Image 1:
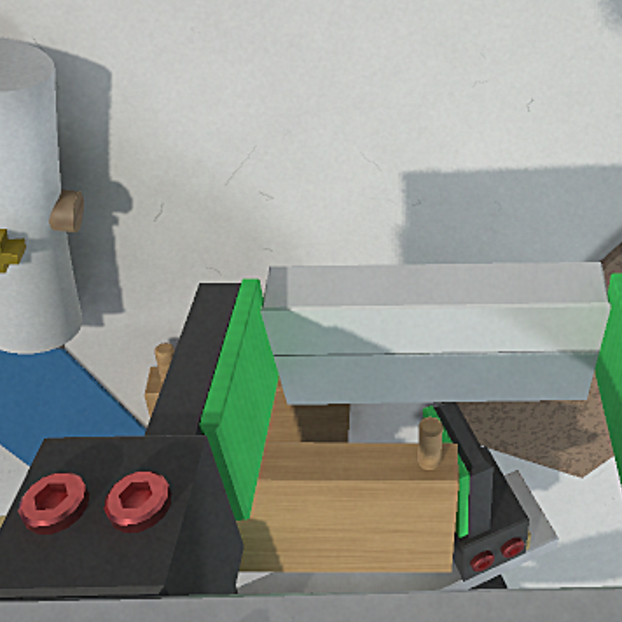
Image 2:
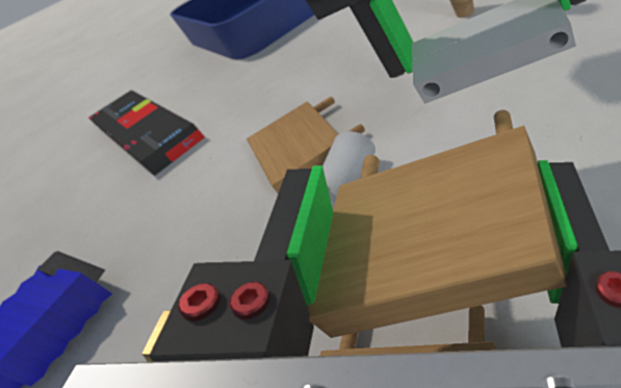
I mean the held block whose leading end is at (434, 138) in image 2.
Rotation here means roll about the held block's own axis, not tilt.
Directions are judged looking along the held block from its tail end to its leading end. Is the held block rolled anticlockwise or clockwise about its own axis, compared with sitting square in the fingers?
anticlockwise

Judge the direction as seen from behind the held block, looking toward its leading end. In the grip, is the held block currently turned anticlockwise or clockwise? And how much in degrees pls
anticlockwise, 23°

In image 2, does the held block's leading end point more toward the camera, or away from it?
away

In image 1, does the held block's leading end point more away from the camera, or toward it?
toward
